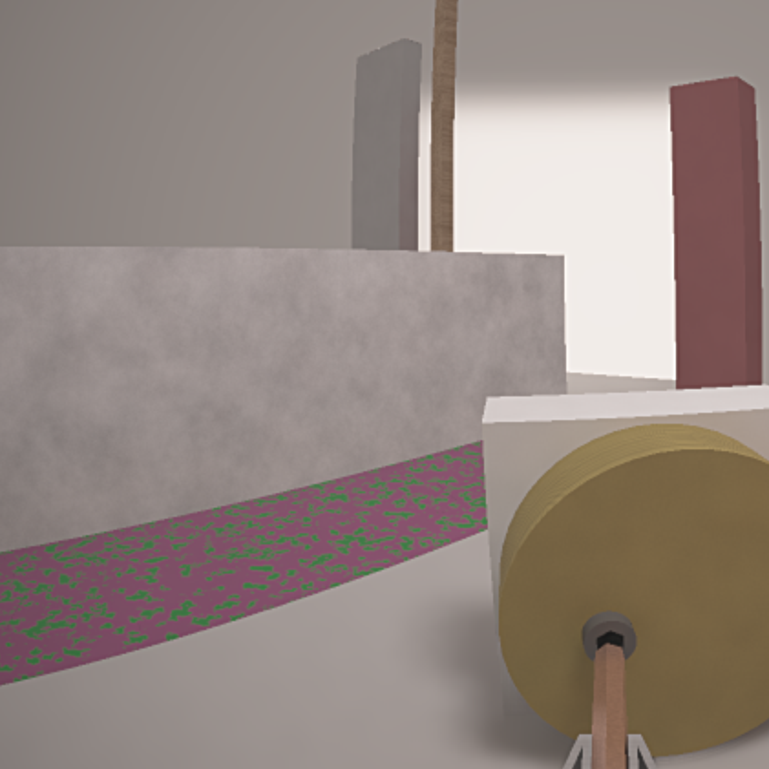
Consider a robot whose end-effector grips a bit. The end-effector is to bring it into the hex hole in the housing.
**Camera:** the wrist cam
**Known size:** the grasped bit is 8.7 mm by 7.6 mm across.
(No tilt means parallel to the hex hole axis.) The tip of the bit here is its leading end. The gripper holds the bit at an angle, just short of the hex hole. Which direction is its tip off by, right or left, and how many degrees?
Right, 8 degrees

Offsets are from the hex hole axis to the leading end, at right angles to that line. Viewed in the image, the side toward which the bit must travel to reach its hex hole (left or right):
Right

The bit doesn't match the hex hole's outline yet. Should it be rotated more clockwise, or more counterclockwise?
It should be rotated more clockwise.

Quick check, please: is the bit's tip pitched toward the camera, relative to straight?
No

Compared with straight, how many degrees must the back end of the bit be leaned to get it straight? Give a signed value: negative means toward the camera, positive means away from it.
+3°

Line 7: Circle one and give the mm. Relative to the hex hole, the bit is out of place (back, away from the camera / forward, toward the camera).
Back, away from the camera, 1.9 mm

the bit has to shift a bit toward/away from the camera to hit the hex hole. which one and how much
toward, 1.9 mm

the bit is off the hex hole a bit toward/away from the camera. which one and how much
away, 1.9 mm
